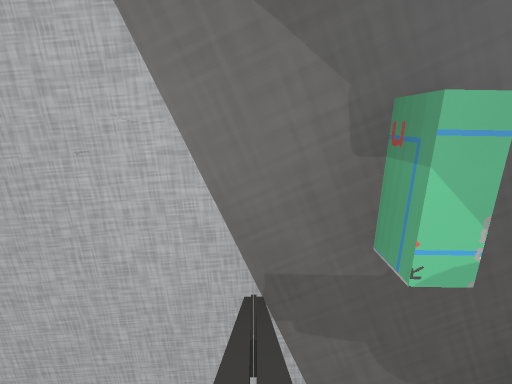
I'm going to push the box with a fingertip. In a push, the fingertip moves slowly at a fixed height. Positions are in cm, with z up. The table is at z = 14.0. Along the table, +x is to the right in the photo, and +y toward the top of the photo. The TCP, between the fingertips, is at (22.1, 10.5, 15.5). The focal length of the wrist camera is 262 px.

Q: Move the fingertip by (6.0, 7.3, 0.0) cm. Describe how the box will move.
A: It slides, and turns clockwise by about 20° (seen from above).

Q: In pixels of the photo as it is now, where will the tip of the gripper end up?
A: (436, 120)
